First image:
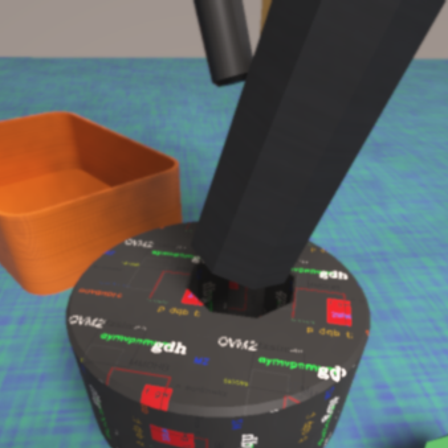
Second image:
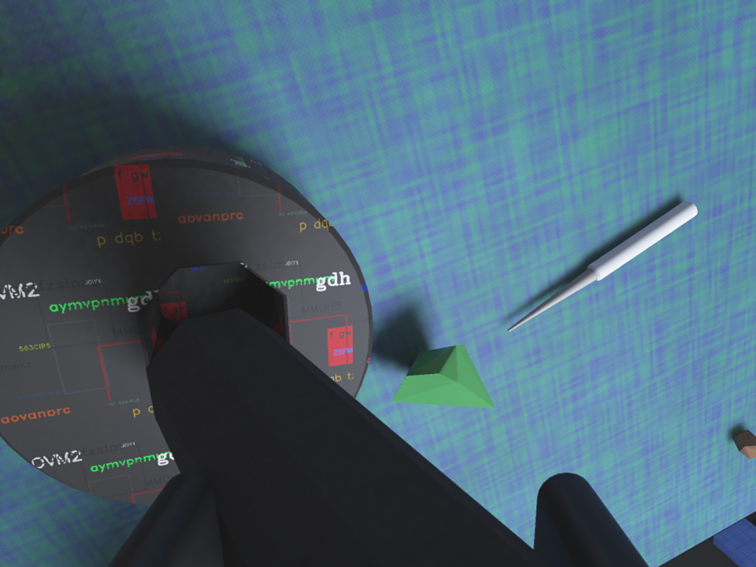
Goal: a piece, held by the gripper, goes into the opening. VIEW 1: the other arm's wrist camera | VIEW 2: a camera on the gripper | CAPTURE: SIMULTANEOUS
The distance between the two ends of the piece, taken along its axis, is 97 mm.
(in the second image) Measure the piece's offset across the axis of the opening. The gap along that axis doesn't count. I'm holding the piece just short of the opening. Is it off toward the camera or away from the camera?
It's off away from the camera.

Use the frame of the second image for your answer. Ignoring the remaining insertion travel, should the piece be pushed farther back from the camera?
No.

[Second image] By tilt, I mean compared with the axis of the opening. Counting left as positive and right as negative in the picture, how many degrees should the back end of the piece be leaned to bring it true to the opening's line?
18°

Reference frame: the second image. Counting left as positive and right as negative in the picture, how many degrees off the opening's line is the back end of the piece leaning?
-18°

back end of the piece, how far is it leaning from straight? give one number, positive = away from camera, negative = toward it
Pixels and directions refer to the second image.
-2°

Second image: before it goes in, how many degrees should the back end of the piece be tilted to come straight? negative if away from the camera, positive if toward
-2°
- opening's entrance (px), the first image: (242, 280)
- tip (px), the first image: (241, 253)
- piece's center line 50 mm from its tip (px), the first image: (304, 110)
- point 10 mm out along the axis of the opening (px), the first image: (243, 259)
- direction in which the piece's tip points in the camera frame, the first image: [-0.32, 0.68, 0.67]
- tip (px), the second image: (219, 372)
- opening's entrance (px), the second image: (217, 330)
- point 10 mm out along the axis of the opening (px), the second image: (218, 345)
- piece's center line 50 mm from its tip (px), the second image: (304, 481)
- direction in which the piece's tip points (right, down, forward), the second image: [-0.58, -0.28, 0.77]
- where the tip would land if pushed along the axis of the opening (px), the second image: (218, 346)
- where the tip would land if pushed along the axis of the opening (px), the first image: (239, 288)

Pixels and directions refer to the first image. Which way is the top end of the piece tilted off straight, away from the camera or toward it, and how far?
Toward the camera, 2 degrees

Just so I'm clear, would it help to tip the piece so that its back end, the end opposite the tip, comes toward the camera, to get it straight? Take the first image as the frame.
No

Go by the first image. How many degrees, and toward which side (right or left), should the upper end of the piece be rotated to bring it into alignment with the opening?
18° to the left

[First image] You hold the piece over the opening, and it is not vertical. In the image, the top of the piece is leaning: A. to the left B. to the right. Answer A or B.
B
